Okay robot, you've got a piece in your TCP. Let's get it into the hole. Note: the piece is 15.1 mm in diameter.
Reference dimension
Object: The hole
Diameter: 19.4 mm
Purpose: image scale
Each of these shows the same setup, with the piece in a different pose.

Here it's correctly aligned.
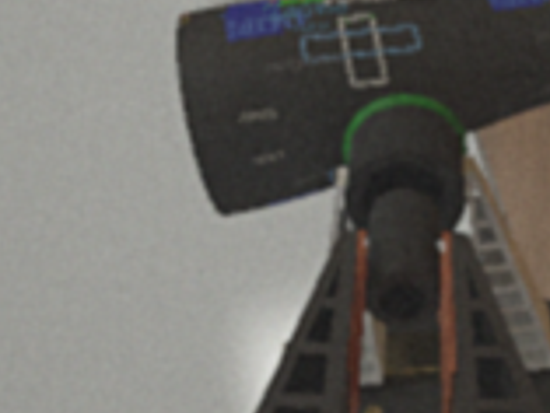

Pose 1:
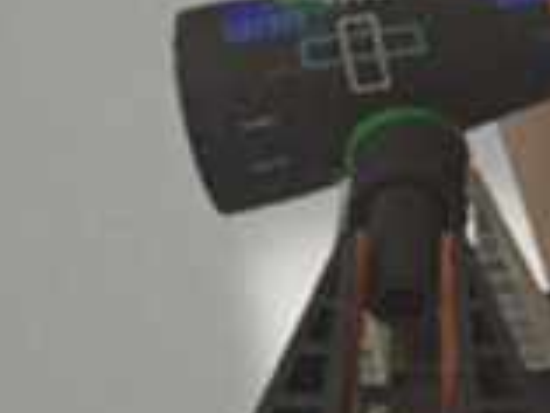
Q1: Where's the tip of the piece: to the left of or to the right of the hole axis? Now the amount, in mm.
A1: 1 mm left
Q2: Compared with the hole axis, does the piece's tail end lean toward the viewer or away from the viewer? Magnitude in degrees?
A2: 2° toward
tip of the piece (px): (403, 213)
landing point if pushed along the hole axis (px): (403, 207)
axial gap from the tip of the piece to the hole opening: 2 mm

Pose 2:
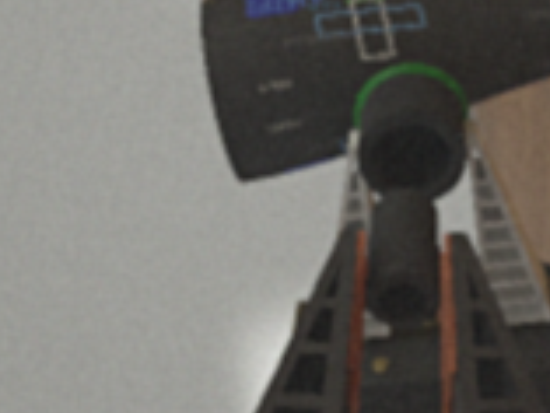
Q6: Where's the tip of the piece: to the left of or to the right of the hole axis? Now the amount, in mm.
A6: 1 mm left
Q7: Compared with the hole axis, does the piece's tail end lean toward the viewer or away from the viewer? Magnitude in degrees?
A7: 1° away
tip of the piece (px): (404, 217)
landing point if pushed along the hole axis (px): (406, 154)
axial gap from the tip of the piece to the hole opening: 27 mm

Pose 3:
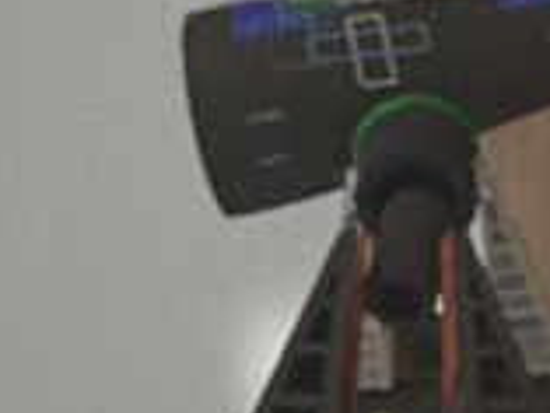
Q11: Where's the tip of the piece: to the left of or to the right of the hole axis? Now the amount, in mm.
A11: 0 mm
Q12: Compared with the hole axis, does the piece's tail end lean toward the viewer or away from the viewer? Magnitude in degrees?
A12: 0°
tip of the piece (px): (418, 217)
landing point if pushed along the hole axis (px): (418, 210)
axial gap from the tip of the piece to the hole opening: 3 mm

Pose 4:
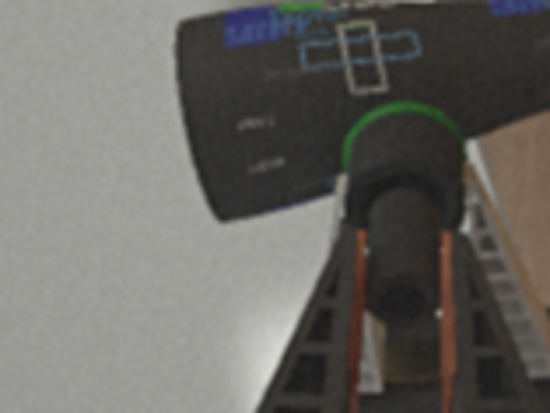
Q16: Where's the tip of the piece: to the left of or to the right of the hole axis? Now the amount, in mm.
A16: 0 mm
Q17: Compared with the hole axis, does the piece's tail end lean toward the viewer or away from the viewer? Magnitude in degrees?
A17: 0°
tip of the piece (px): (404, 217)
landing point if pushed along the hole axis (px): (404, 208)
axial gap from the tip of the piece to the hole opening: 4 mm

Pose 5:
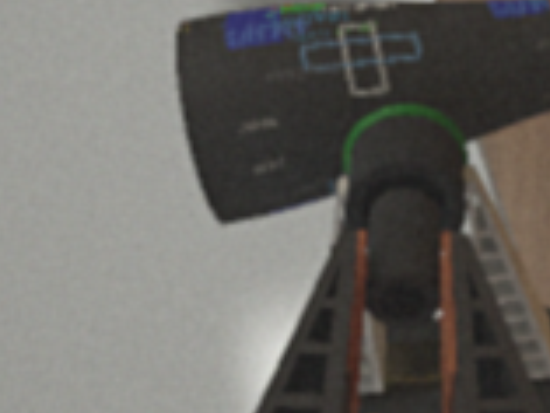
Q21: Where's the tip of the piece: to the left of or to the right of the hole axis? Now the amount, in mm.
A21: 0 mm
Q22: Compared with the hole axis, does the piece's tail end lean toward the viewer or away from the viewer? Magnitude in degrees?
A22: 0°
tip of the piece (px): (405, 217)
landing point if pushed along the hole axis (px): (405, 207)
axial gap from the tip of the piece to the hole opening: 4 mm

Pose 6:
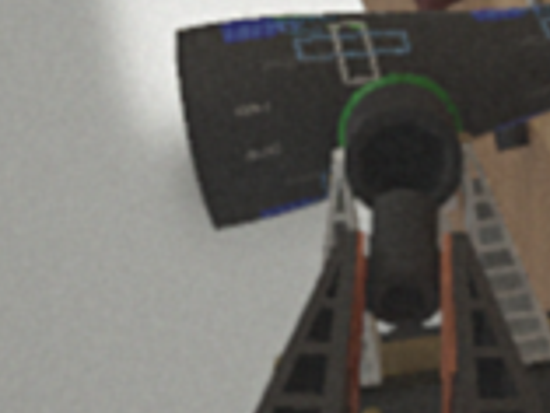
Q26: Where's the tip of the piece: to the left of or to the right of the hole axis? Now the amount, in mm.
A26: 1 mm left
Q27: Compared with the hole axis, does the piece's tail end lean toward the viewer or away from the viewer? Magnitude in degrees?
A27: 11° away
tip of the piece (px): (404, 217)
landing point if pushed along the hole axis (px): (402, 198)
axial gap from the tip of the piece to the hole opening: 11 mm

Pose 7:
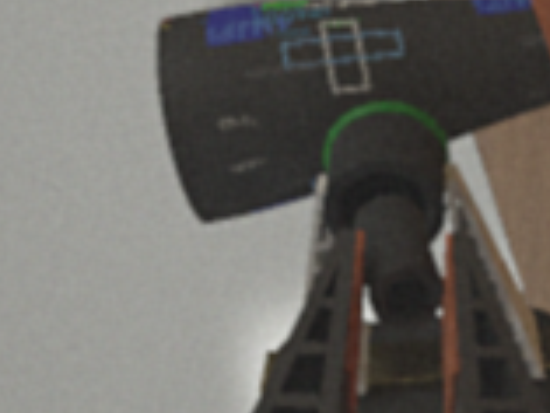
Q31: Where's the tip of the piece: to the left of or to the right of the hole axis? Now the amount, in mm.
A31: 1 mm right
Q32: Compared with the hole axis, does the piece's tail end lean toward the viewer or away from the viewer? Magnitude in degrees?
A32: 6° toward
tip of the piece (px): (388, 225)
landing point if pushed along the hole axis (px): (388, 220)
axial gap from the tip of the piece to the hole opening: 2 mm
